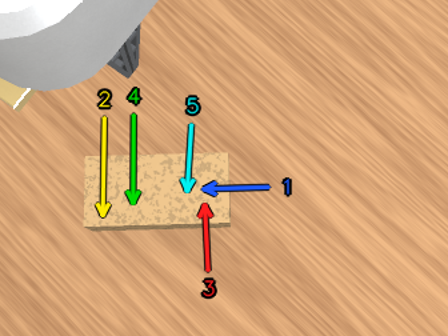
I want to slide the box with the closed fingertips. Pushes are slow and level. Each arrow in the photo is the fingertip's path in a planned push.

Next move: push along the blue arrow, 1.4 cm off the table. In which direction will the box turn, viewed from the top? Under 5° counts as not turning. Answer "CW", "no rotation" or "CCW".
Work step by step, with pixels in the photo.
The push goes from (268, 187) to (204, 188).
In the photo, it goes mostly left.
The center of mass is at (159, 192).
The push's line passes through the center of mass.
Pushing left, through the center of mass, slides it with almost no turn.
Answer: no rotation
